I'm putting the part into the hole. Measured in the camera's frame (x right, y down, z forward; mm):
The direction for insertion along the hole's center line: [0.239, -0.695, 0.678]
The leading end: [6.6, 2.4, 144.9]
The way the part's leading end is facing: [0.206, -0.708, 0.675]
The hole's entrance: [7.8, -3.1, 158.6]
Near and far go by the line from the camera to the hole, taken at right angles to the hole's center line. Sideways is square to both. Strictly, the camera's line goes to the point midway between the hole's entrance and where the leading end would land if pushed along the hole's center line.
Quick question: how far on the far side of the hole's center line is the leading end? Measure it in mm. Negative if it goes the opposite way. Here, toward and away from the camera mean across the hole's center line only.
-6.2
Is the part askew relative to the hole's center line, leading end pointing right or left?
left
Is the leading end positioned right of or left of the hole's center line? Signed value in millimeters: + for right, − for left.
1.0
